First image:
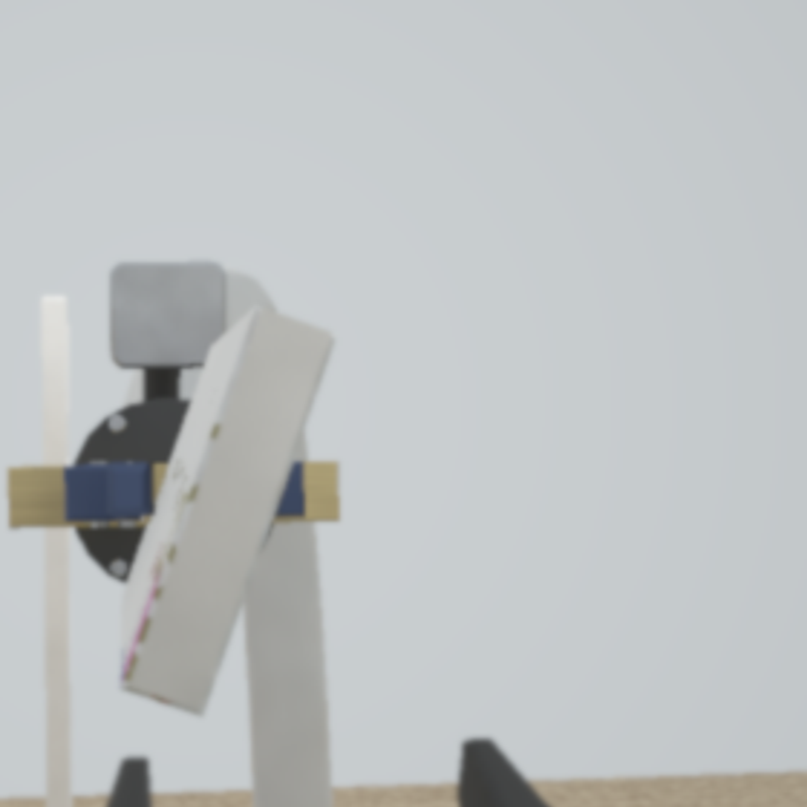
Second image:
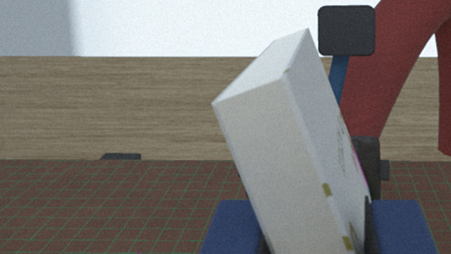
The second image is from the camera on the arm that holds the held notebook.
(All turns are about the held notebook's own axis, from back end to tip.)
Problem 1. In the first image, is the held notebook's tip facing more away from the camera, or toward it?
Toward
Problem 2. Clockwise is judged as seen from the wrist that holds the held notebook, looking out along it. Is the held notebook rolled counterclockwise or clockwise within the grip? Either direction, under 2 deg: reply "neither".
Counterclockwise
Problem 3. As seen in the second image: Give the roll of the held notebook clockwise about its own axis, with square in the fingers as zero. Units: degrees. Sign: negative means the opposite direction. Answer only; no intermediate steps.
-20
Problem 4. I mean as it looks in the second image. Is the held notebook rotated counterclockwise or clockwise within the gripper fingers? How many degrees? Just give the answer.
Counterclockwise, 20 deg
